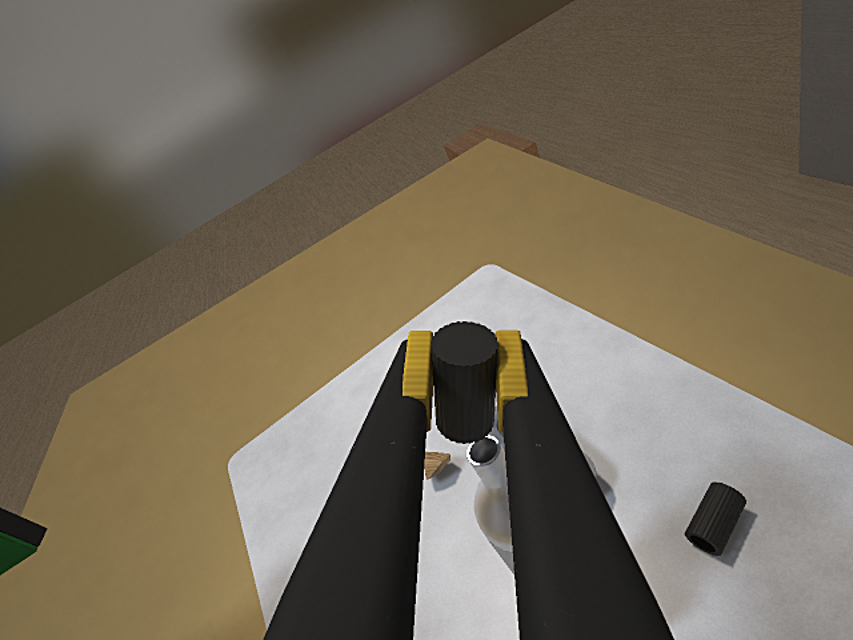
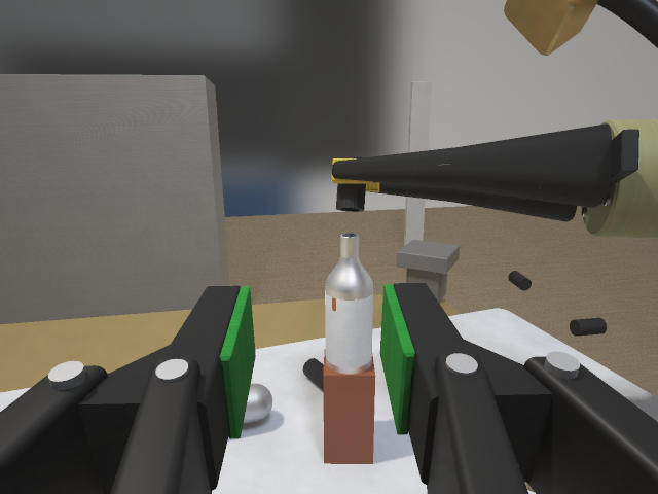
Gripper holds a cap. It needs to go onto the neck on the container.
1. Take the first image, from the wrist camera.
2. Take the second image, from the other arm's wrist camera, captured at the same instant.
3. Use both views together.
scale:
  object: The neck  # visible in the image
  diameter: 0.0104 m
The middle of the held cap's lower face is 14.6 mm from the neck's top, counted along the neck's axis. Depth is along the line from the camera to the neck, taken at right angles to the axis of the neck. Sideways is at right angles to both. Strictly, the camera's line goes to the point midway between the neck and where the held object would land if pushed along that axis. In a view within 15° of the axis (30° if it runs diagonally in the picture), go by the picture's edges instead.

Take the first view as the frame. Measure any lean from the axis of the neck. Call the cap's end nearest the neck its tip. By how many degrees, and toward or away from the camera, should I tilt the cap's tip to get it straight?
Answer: 8 degrees, toward the camera.
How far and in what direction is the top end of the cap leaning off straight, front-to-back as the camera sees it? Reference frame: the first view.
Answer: 8° toward the camera
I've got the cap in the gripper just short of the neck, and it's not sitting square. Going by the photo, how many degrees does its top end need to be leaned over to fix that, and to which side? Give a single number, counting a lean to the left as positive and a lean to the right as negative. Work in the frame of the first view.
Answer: 20°
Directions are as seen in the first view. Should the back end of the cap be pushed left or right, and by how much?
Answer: Left, 20°
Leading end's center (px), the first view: (464, 420)
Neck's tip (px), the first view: (483, 450)
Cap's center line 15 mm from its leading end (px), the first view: (464, 381)
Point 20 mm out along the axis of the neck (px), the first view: (456, 407)
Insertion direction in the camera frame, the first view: [0.41, 0.71, 0.57]
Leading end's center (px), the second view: (350, 209)
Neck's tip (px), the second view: (349, 235)
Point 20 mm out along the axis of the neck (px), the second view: (349, 199)
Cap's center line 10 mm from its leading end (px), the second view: (351, 191)
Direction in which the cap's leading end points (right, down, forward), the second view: [-0.07, 1.00, -0.07]
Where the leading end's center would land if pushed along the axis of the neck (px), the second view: (349, 235)
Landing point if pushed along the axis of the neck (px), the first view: (483, 450)
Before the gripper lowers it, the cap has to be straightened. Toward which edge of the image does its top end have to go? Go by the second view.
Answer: Left
